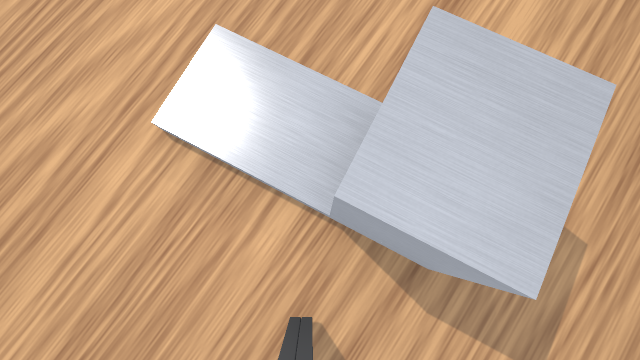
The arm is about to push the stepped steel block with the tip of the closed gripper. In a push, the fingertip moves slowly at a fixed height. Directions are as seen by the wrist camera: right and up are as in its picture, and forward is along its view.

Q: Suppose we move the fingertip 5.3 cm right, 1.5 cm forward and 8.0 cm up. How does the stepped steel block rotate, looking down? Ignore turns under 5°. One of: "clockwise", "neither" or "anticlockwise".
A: anticlockwise
